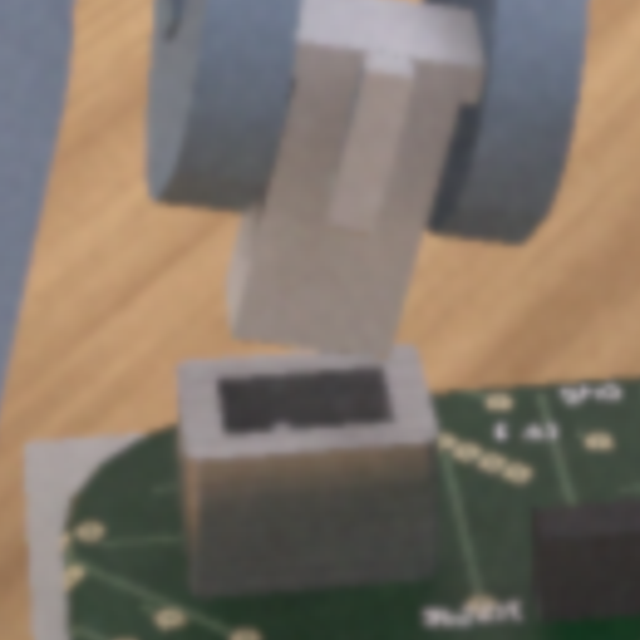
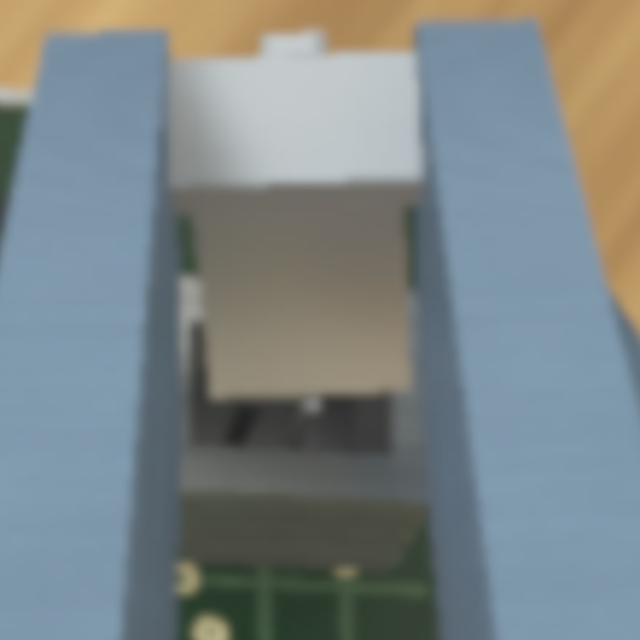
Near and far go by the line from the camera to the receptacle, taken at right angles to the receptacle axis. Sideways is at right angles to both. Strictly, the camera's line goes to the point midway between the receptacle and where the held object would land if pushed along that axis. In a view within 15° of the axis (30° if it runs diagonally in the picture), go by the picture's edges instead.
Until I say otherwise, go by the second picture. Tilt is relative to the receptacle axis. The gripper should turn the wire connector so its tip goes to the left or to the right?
So the tip goes to the left.
